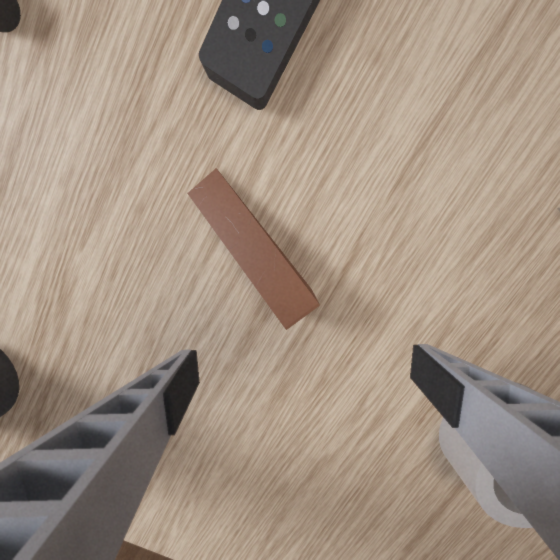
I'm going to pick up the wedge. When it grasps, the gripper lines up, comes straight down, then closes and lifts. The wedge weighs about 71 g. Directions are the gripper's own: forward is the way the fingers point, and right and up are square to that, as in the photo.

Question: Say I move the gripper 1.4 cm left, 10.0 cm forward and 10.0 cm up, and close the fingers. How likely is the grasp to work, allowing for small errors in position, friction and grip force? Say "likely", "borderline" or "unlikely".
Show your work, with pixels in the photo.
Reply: Open fingertips: [208, 156] and [332, 154]
Their height above the table: 1.6 cm
Way in: clear.
Between the pads: nothing. They close 1.3 cm short of it.
Answer: unlikely
